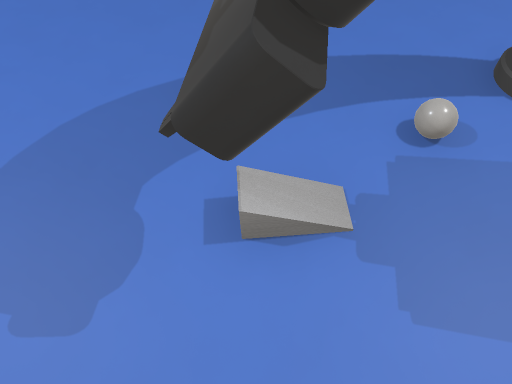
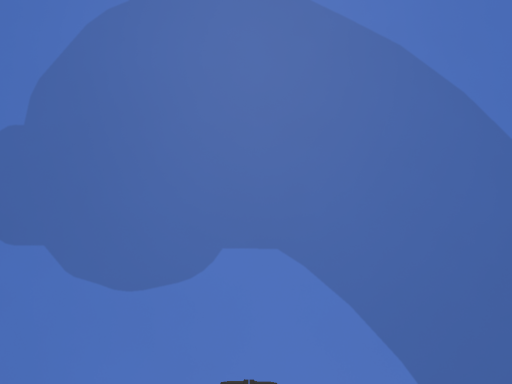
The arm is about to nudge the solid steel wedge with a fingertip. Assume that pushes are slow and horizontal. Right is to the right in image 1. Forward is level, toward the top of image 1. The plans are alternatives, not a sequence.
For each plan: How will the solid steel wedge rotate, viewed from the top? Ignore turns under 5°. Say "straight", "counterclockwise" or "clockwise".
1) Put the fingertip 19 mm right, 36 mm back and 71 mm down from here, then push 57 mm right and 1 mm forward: counterclockwise
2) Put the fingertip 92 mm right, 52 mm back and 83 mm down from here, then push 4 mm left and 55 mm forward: counterclockwise
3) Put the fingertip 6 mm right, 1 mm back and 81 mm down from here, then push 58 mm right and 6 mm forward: clockwise
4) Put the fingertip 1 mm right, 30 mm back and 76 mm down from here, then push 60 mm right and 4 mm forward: counterclockwise
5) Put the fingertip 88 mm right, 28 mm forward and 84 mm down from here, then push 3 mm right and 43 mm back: clockwise
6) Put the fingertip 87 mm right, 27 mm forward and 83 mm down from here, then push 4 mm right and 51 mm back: clockwise
